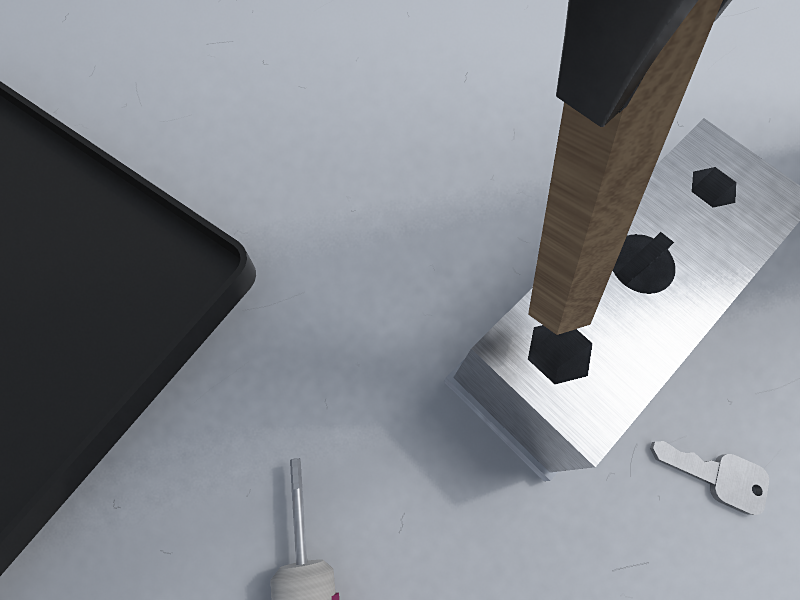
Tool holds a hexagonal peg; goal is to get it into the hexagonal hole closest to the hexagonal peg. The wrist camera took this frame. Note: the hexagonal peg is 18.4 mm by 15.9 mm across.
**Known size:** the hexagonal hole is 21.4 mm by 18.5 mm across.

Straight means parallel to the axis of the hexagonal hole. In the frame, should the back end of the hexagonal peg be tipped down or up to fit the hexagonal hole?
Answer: down

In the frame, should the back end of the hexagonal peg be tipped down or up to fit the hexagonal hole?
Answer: down

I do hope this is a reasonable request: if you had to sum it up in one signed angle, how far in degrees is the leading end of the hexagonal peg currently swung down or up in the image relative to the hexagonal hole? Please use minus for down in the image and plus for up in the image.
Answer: -9°

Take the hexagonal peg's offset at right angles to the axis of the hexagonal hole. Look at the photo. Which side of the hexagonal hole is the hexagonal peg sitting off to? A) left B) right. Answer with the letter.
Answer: A

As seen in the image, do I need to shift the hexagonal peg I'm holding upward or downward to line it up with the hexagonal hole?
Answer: downward

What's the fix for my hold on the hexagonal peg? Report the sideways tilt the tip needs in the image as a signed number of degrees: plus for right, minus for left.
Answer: -10°

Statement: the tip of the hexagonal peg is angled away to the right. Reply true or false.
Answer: true
